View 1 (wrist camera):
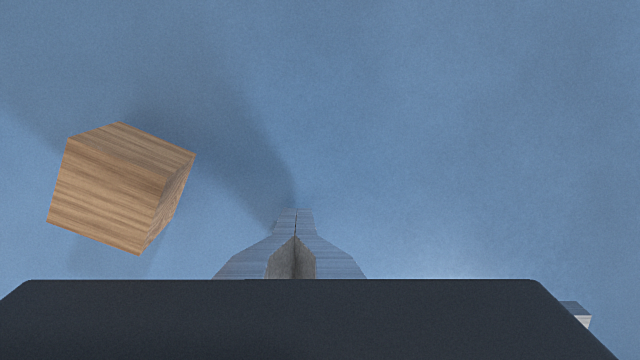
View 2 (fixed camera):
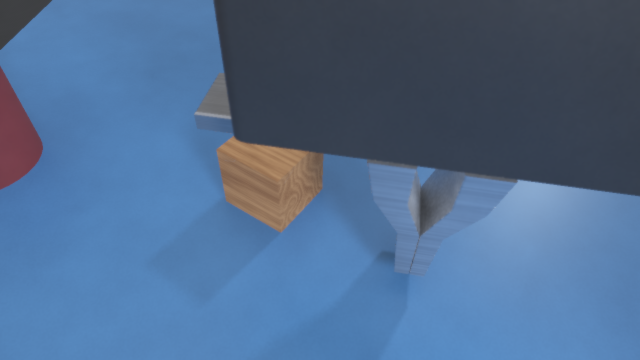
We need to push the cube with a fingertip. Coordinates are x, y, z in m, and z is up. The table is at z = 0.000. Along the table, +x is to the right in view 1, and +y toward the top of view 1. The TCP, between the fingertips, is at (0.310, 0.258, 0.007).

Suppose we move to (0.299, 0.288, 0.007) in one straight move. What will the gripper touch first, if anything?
Nothing

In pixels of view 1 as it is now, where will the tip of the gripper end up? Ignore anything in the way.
(263, 159)

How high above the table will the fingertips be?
0.007 m

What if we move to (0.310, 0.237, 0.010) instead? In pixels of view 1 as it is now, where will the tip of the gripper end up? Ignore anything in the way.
(297, 287)
